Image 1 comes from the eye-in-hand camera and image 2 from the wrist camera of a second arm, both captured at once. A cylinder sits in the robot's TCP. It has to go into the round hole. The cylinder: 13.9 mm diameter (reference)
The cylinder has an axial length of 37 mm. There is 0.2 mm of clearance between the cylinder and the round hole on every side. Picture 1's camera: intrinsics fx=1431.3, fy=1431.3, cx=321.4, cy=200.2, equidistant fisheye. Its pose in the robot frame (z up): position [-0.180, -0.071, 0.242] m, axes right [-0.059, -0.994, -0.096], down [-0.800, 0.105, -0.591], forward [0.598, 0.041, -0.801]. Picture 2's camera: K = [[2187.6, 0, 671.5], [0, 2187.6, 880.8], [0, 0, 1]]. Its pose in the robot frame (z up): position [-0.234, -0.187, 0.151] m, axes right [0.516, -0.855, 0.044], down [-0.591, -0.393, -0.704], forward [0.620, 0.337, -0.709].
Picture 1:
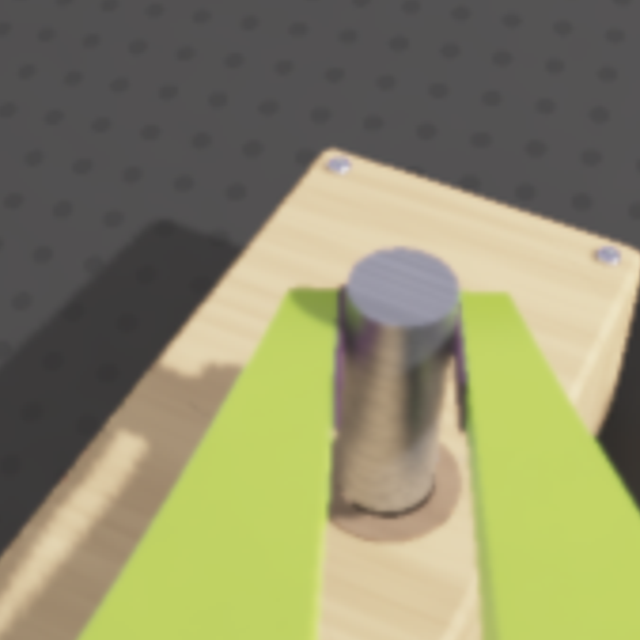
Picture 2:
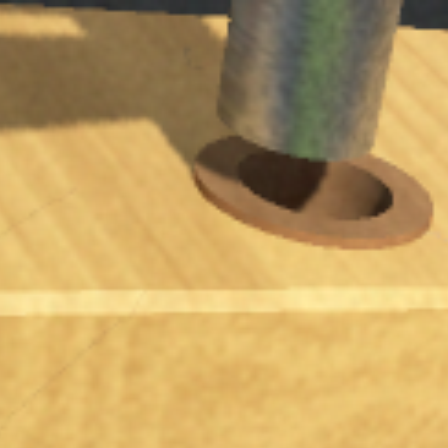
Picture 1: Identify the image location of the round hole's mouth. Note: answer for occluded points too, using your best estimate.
[387, 478]
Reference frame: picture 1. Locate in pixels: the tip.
[384, 471]
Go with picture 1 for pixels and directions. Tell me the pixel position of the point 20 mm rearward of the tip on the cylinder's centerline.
[394, 377]
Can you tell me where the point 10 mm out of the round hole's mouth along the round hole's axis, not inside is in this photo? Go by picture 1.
[390, 435]
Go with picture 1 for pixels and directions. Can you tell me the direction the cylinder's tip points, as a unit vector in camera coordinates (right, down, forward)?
[-0.03, 0.75, 0.66]
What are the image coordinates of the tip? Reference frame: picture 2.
[295, 124]
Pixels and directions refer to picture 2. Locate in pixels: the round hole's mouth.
[315, 184]
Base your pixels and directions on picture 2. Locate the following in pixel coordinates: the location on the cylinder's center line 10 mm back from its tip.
[315, 12]
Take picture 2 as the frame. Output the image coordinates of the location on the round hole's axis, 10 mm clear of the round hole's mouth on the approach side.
[332, 75]
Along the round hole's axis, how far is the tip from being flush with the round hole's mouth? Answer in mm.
6 mm
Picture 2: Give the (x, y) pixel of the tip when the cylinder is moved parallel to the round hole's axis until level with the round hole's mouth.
[287, 187]
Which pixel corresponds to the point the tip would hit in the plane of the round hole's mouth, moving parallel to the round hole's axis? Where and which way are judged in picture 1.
[383, 496]
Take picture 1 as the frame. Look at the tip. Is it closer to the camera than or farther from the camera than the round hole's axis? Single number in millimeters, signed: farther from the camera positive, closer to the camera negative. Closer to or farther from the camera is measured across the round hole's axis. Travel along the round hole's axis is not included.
-3
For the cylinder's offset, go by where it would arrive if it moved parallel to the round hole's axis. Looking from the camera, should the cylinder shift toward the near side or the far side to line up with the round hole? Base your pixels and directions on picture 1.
Far side
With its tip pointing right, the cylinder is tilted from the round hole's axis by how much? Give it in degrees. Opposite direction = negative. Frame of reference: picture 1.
-1.3
